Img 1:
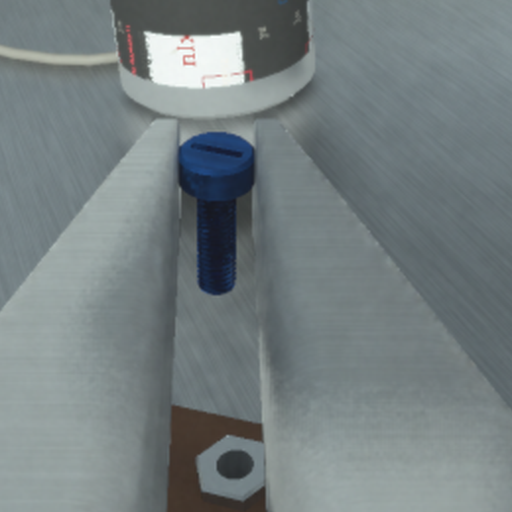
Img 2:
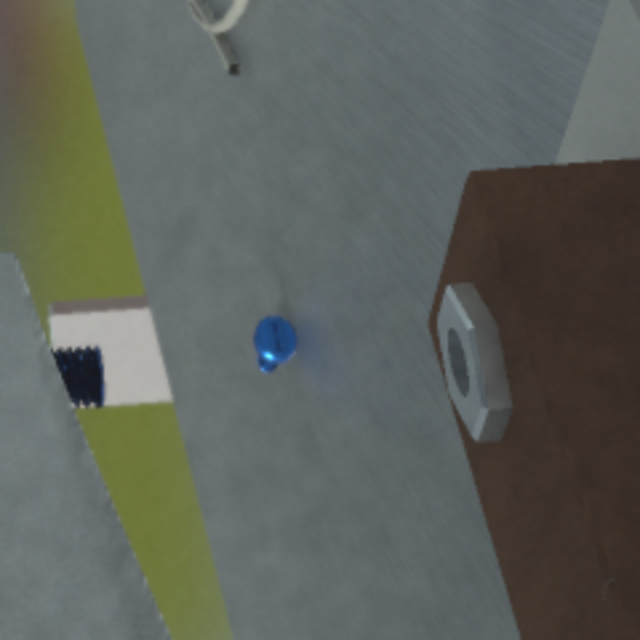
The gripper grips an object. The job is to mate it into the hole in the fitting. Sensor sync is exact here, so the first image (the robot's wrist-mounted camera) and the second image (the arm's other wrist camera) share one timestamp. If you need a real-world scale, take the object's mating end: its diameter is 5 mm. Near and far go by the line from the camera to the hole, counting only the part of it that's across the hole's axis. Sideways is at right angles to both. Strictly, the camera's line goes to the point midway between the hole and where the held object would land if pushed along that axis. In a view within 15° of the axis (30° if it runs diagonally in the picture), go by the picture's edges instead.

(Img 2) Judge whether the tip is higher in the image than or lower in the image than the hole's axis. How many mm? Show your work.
Tip at (101, 376), hole at (458, 362)
Gap along the axis ≈ 29.5 mm
Pushed straight in, it lands at (452, 350)
Its miss has a component of 12.1 px up in the image
Scale that way ≈ 13.55 px/mm
Offset = 12.1 / 13.55 = 0.9 mm
Answer: higher, 0.9 mm
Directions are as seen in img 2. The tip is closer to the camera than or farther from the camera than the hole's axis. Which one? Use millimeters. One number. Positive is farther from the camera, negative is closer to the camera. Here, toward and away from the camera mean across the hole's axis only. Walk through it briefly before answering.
Img 2: tip at (101, 376), hole at (458, 362)
Img 1: tip at (216, 283), hole at (235, 464)
Let g be the gap along the axis, d the offset away from img 2's camera, and s the offset downward in img 2
s ≈ -0.9 mm
In img 2 it looks 28.9 mm out along the axis: 0.97 g + 0.25 d = 28.9
In img 1 it looks 0.0 mm across the axis (right is positive): -0.66 d - 0.75 s = 0.0
Solving: g = 29.5 mm, d = 1.0 mm
Answer: 1.0
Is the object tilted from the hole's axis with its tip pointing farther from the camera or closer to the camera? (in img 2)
farther
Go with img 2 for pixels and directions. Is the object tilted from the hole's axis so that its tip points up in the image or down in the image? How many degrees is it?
down, 2 deg
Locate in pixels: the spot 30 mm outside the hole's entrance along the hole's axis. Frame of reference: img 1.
(217, 287)
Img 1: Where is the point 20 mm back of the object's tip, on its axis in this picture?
(216, 150)
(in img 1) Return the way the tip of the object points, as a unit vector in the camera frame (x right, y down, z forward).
[0.00, 0.91, 0.43]
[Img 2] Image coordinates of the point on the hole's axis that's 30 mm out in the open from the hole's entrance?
(97, 388)
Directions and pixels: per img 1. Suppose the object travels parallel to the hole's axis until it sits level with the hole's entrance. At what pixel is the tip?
(234, 456)
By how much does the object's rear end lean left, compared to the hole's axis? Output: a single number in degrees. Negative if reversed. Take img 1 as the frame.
-5
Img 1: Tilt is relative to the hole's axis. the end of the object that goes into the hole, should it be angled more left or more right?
right
